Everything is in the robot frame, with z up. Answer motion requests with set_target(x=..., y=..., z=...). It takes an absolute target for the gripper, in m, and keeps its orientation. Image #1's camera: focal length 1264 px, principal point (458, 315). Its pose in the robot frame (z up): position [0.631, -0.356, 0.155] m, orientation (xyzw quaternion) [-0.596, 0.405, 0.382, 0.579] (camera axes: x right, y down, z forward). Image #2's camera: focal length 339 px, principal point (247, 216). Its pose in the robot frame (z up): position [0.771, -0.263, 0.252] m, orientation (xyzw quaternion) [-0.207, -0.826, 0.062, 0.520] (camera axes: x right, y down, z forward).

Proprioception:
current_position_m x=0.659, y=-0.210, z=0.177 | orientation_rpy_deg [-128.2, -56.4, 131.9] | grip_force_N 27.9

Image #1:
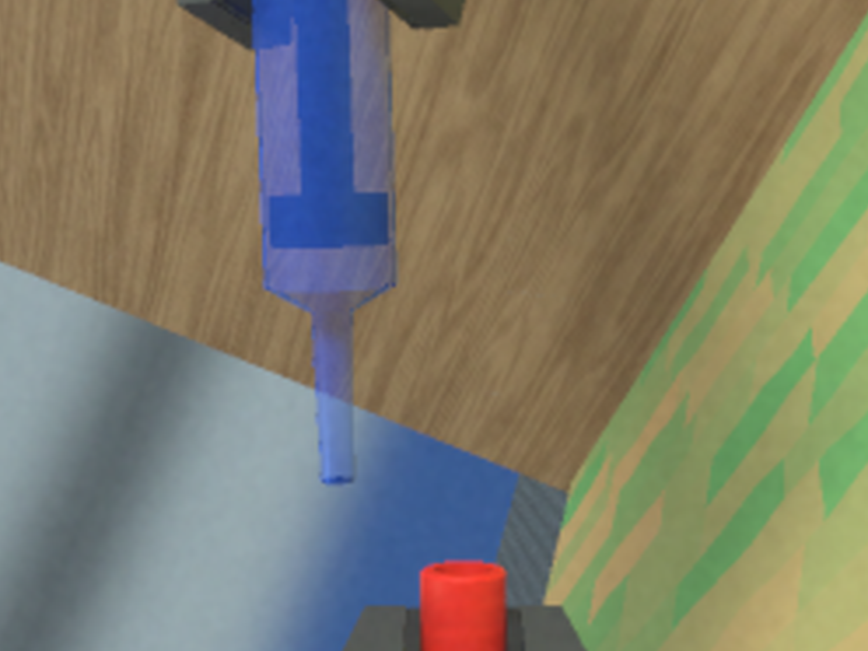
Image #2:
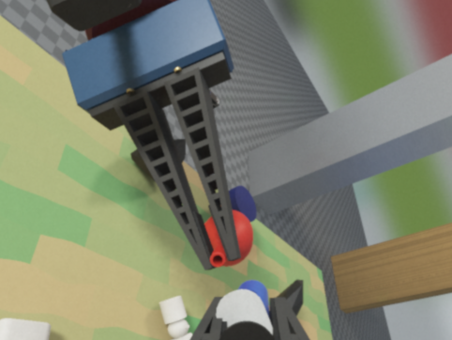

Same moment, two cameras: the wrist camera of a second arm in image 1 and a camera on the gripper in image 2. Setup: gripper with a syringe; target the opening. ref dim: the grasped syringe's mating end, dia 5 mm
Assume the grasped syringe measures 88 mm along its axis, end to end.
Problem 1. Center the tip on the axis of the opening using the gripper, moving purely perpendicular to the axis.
set_target(x=0.664, y=-0.230, z=0.164)
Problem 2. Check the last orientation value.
[-128.2, -56.4, 131.9]
